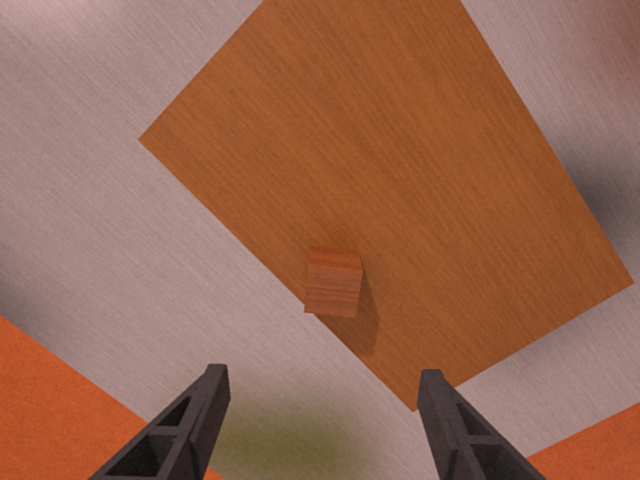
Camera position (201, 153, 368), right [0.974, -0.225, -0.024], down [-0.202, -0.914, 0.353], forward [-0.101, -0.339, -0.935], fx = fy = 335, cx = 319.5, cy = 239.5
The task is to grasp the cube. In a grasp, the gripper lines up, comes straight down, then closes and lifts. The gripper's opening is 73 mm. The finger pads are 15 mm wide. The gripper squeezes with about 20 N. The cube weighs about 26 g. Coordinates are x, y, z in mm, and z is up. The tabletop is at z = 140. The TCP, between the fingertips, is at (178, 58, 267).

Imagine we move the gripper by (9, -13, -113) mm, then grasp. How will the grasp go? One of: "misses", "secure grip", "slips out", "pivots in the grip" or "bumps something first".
secure grip
